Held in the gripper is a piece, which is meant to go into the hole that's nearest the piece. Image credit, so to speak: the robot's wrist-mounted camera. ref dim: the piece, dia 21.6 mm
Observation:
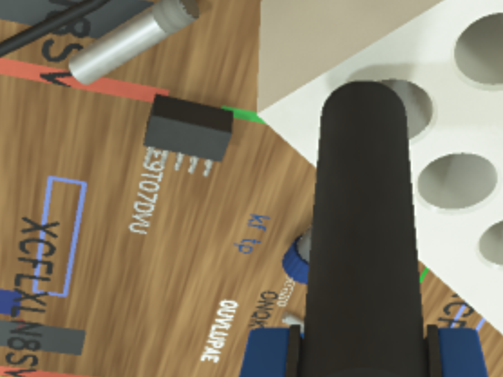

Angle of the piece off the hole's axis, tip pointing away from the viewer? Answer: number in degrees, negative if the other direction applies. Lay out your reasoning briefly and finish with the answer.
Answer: Tip at (363, 114)
50 mm back along its center line: (363, 232)
If it were straight, that would be at (377, 270)
The difference has a component of 34.6 px toward the viewer
At about 3.07 px/mm, that's 34.6 / 3.07 = 11.3 mm
Its rear end leans asin(11.3 / 50) = 13° that way, so its tip points away from the viewer
=> 13
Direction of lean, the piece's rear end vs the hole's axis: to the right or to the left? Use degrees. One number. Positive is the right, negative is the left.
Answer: -2
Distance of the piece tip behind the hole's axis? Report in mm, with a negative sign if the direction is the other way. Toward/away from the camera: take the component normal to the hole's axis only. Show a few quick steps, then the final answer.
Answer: Tip at (363, 114), hole at (390, 115)
Gap along the axis ≈ 8.6 mm
Pushed straight in, it lands at (361, 92)
Its miss has a component of 26.4 px toward the viewer
Scale that way ≈ 2.84 px/mm
Offset = 26.4 / 2.84 = 9.3 mm
=> -9.3
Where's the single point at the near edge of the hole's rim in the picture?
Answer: (386, 82)
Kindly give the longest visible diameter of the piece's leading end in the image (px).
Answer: 69 px
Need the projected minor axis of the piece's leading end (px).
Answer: 60 px
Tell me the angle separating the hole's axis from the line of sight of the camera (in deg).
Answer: 42°
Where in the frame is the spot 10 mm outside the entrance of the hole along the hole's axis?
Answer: (393, 141)
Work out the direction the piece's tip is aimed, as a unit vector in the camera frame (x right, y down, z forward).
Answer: [0.00, -0.48, 0.88]
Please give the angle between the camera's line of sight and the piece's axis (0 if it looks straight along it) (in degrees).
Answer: 29°
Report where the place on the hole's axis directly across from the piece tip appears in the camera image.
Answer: (392, 138)
